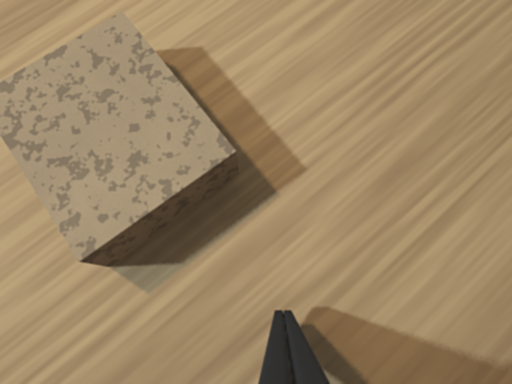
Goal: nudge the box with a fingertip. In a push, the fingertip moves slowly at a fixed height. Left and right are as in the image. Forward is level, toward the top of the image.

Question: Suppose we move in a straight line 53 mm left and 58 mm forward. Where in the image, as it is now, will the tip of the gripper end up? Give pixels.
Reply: [145, 173]

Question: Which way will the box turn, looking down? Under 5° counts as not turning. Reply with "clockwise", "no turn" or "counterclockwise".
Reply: no turn

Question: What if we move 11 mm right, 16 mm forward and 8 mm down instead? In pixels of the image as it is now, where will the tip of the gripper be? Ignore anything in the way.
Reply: [308, 283]

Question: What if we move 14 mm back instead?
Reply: [283, 371]
